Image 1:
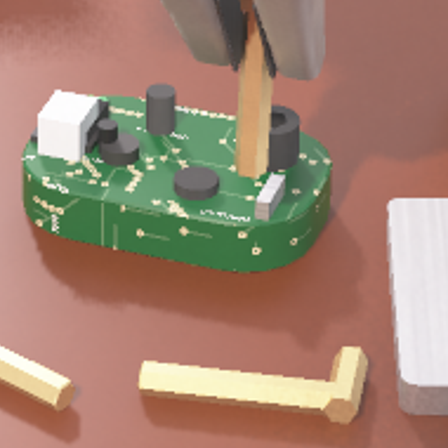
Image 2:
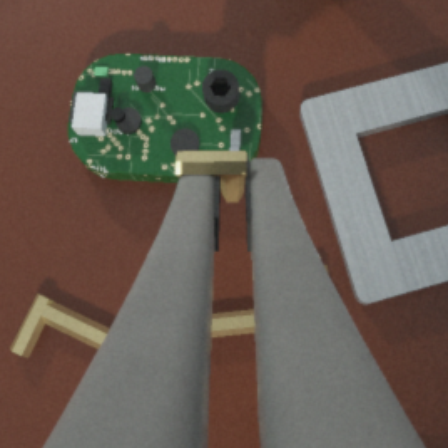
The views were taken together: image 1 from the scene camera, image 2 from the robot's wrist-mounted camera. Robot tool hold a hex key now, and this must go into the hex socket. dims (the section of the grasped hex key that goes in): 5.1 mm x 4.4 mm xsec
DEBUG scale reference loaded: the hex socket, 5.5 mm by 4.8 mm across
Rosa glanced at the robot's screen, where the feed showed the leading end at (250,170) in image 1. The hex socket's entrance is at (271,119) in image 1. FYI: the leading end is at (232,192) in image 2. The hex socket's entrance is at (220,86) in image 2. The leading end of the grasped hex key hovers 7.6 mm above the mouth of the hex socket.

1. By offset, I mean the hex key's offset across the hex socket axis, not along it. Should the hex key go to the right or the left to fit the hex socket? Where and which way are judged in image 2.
It should go to the left.

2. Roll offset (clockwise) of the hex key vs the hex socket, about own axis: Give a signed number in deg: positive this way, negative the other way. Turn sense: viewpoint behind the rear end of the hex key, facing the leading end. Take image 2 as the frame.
-4

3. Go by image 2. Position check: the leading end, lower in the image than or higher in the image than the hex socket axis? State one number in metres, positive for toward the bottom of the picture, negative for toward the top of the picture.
0.0275

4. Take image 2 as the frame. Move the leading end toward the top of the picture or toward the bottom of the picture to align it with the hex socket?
Up

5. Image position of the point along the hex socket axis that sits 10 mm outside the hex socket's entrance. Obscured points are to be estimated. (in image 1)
(273,66)

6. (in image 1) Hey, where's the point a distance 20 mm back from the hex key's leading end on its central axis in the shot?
(257,59)

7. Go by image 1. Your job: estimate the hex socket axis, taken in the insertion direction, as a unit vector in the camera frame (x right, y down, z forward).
[-0.02, 0.84, 0.54]

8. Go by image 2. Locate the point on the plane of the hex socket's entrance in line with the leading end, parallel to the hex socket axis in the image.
(233,198)

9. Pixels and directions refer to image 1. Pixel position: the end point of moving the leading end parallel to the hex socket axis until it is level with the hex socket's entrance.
(249,211)
